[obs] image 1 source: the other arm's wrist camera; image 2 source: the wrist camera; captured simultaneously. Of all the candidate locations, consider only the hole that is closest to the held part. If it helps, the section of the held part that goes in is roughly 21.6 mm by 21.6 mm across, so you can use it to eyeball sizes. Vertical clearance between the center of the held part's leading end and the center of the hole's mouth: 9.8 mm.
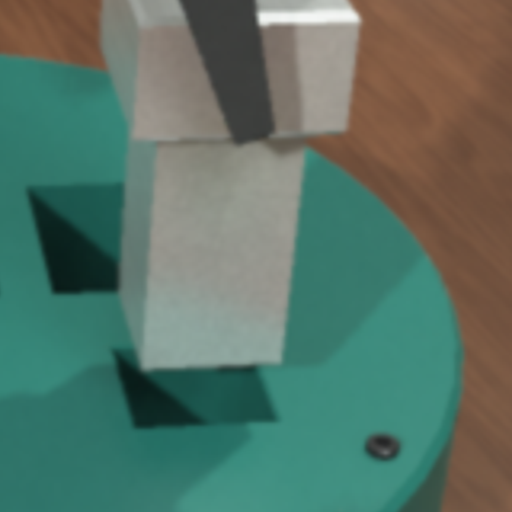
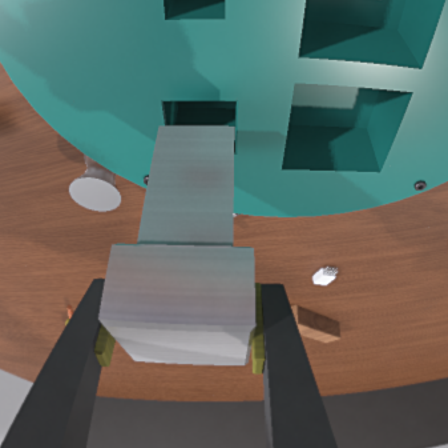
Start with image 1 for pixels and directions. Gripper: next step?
It's lined up and straight, so slide it straight in.

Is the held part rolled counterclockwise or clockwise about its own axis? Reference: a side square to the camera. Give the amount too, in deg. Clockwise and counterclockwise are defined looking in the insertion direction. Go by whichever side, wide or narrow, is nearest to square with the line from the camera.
counterclockwise, 13.7 degrees
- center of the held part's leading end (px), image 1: (197, 331)
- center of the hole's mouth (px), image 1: (193, 382)
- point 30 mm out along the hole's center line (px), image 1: (207, 219)
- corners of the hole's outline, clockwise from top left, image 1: (113, 346), (247, 340), (277, 419), (135, 426)
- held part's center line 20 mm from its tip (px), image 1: (206, 221)
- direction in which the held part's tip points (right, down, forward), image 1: [-0.03, 0.84, 0.54]
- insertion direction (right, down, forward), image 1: [-0.03, 0.84, 0.54]
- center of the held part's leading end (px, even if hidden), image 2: (198, 150)
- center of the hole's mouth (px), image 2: (201, 129)
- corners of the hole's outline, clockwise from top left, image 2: (163, 102), (236, 102), (235, 153), (170, 153)
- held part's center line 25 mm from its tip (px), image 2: (192, 218)
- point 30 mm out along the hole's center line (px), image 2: (194, 204)
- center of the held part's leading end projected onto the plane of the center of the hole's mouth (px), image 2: (200, 128)
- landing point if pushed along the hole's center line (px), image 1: (193, 382)
